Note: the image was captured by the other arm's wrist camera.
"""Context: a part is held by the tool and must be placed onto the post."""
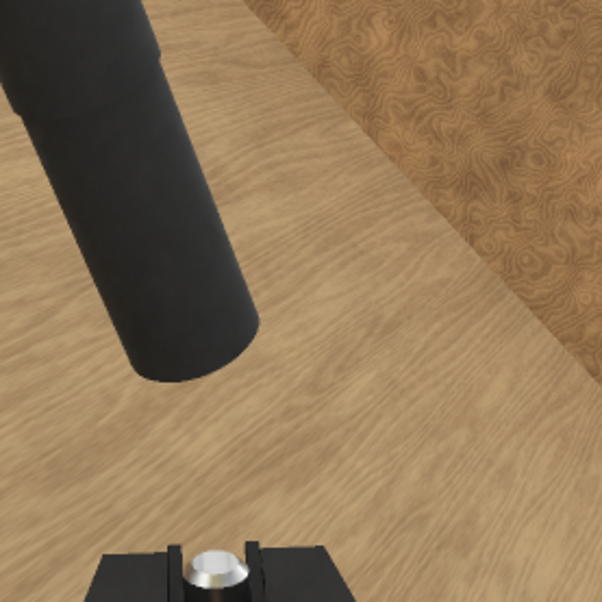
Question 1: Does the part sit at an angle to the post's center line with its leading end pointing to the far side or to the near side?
Far side
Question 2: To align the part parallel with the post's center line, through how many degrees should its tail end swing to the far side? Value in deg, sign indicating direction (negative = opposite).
10
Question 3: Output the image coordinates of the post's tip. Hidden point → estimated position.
(215, 562)
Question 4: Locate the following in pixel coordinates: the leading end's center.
(195, 341)
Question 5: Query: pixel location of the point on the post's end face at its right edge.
(238, 561)
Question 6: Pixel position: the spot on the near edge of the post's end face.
(215, 574)
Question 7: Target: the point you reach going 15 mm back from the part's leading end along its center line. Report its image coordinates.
(124, 171)
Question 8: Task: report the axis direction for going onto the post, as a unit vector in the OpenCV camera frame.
[0.00, 0.90, 0.44]
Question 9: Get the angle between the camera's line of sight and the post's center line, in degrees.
59
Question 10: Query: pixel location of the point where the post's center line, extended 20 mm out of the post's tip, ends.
(208, 325)
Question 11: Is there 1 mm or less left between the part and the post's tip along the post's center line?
No
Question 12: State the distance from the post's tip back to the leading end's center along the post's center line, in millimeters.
18
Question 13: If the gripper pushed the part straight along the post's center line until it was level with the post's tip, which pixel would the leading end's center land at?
(202, 559)
